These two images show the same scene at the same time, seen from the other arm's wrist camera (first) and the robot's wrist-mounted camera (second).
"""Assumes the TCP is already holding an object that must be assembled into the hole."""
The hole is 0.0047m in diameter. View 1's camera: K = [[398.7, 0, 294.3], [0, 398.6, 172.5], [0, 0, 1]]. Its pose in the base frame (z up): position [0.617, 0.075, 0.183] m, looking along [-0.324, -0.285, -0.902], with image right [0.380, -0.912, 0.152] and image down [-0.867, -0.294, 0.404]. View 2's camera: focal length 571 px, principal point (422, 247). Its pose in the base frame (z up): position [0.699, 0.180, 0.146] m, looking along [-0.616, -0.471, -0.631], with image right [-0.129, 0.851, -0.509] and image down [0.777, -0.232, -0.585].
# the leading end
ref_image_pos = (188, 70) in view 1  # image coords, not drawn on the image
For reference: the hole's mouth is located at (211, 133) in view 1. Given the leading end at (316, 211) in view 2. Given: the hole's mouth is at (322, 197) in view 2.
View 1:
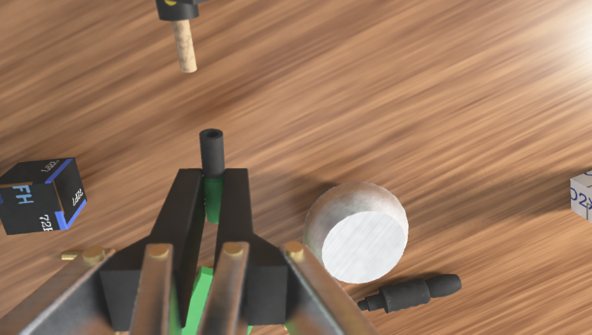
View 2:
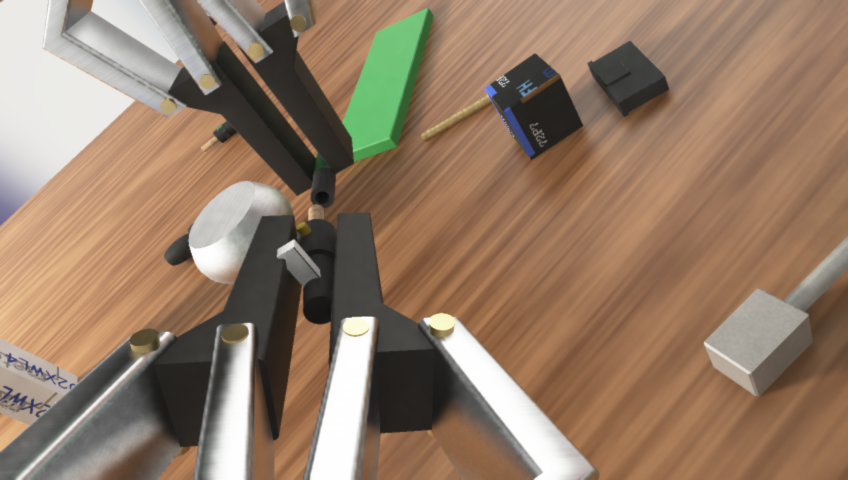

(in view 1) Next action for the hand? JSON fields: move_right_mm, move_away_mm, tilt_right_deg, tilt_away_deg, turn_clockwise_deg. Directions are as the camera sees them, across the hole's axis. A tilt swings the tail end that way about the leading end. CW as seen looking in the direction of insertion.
{"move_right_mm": 5.1, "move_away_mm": 6.3, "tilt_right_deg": 5, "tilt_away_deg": -2, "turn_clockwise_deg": 0}
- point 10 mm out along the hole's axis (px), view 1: (209, 106)
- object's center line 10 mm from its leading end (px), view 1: (182, 34)
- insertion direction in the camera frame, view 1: [-0.05, 0.83, 0.55]
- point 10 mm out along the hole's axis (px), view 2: (320, 212)
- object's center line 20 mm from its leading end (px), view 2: (318, 246)
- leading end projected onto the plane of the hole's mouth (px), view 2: (321, 175)
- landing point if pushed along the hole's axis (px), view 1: (195, 144)

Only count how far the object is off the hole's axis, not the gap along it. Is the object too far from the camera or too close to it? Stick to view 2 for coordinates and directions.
Too close to the camera, by 8 mm.

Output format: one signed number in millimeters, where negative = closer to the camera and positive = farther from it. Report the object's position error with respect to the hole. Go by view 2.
-8
